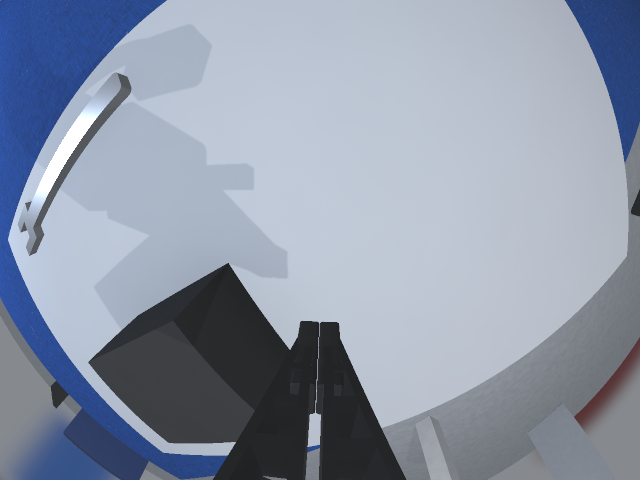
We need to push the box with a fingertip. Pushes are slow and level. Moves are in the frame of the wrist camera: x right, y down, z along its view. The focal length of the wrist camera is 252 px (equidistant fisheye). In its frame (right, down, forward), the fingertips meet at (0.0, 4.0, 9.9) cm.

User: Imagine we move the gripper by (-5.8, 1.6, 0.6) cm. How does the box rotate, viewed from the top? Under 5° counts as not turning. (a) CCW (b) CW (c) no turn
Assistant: a

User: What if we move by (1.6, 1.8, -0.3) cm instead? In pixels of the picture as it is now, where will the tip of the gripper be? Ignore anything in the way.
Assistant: (355, 375)

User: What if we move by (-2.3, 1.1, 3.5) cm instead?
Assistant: (278, 331)

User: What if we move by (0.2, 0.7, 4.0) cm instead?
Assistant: (323, 321)

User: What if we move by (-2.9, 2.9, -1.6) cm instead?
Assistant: (248, 409)

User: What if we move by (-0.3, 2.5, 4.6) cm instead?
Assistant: (314, 346)

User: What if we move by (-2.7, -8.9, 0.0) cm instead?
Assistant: (257, 126)
